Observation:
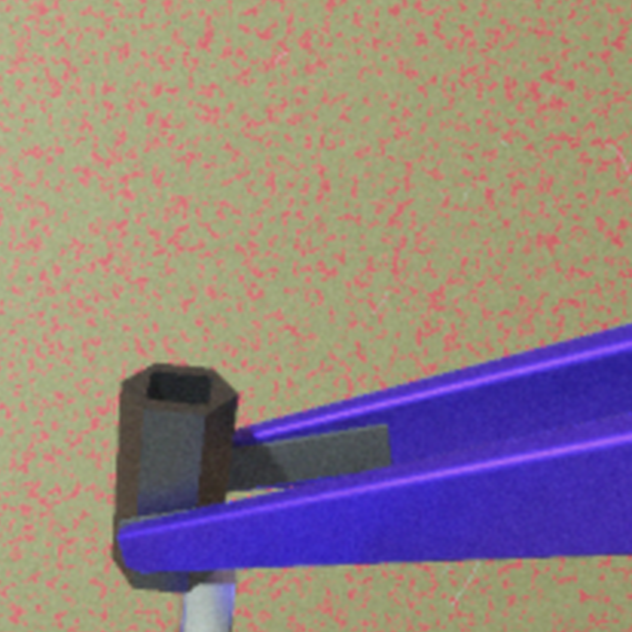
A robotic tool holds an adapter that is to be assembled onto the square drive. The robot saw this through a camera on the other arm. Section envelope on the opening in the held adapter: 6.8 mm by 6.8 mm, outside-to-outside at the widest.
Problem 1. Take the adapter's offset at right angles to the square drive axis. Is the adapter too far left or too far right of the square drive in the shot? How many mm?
Left, 5 mm
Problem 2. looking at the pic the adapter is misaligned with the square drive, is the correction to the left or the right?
to the right
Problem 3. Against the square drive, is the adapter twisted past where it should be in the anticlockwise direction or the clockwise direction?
clockwise
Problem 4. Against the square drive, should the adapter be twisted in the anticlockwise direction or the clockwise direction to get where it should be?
anticlockwise
